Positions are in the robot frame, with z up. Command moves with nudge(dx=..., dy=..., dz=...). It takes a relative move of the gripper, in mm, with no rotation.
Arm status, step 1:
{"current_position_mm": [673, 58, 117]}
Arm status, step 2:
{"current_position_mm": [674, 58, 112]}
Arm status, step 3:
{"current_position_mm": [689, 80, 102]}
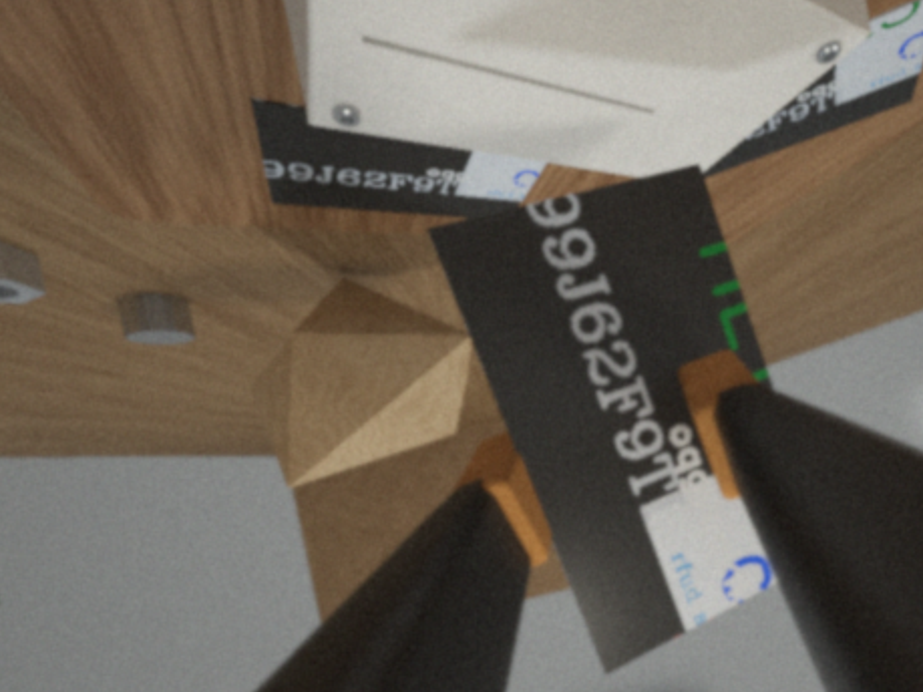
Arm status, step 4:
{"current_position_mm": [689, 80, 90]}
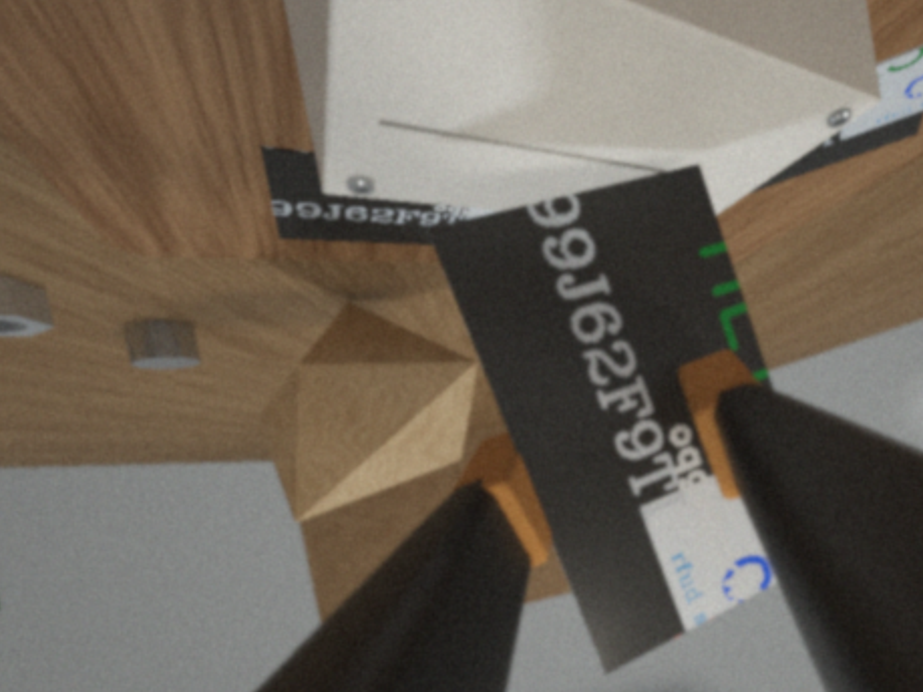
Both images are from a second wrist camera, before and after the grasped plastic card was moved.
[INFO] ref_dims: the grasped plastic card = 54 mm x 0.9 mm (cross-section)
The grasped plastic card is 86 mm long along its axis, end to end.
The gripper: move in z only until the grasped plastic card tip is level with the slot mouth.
nudge(dx=0, dy=0, dz=-7)
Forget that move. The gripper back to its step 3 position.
nudge(dx=0, dy=0, dz=12)
